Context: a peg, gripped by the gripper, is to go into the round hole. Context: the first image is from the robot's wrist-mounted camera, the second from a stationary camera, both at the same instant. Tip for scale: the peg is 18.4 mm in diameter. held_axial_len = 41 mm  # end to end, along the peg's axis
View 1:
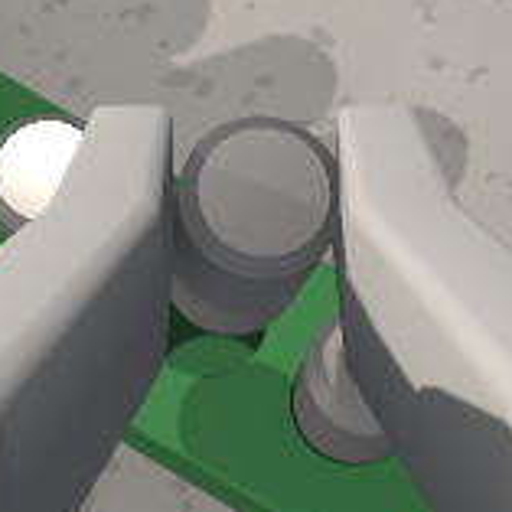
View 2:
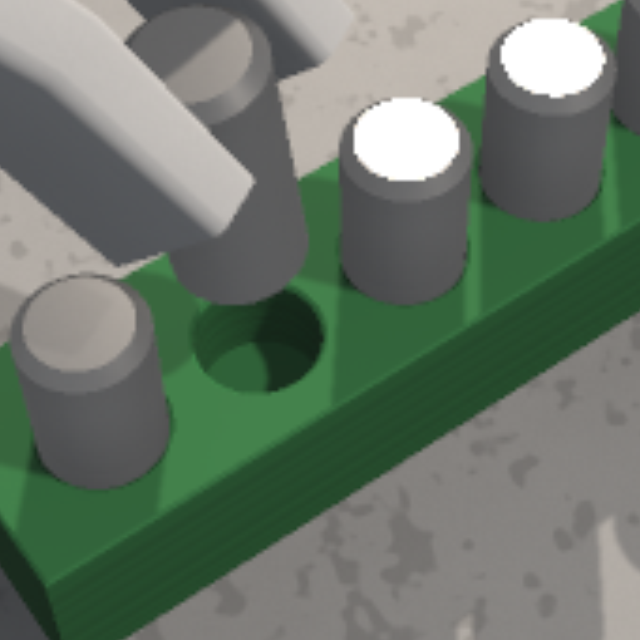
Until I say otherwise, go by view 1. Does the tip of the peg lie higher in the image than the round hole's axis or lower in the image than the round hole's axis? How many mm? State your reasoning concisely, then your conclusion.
Lower end at (230, 270), round hole at (207, 313)
Gap along the axis ≈ 23.8 mm
Pushed straight in, it lands at (227, 312)
Its miss has a component of 1.2 px up in the image
Scale that way ≈ 6.47 px/mm
Offset = 1.2 / 6.47 = 0.2 mm
Answer: Higher, 0.2 mm

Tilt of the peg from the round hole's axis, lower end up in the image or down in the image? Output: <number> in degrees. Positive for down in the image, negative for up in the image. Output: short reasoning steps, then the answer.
Lower end at (230, 270)
30 mm back along its center line: (253, 216)
If it were straight, that would be at (235, 200)
The difference has a component of 16.0 px down in the image
At about 8.27 px/mm, that's 16.0 / 8.27 = 1.9 mm
Its back end leans asin(1.9 / 30) = 4° that way, so its lower end points up in the image
Answer: -4

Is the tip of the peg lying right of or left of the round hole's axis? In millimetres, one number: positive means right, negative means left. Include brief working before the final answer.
Lower end at (230, 270), round hole at (207, 313)
Gap along the axis ≈ 23.8 mm
Pushed straight in, it lands at (227, 312)
Its miss has a component of 20.1 px right
Scale that way ≈ 6.71 px/mm
Offset = 20.1 / 6.71 = 3.0 mm
Answer: 3.0

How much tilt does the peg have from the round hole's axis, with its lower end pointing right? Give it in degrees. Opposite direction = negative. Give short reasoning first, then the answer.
Lower end at (230, 270)
30 mm back along its center line: (253, 216)
If it were straight, that would be at (235, 200)
The difference has a component of 18.3 px right
At about 8.71 px/mm, that's 18.3 / 8.71 = 2.1 mm
Its back end leans asin(2.1 / 30) = 4° that way, so its lower end points left
Answer: -4

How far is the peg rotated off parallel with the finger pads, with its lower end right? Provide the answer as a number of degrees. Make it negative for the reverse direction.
-6

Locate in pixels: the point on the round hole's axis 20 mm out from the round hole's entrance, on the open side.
(208, 278)

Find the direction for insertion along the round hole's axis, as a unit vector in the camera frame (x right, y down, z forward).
[-0.03, 0.43, 0.90]

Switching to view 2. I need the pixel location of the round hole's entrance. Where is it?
(257, 335)

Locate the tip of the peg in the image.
(240, 254)

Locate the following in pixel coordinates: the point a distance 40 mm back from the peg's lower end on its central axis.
(191, 61)

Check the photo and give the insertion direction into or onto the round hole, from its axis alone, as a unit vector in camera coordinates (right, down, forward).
[0.00, 0.60, 0.80]

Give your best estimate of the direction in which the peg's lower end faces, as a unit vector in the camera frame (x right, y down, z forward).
[0.08, 0.56, 0.82]

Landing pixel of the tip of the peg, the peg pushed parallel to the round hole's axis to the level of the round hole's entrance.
(250, 352)
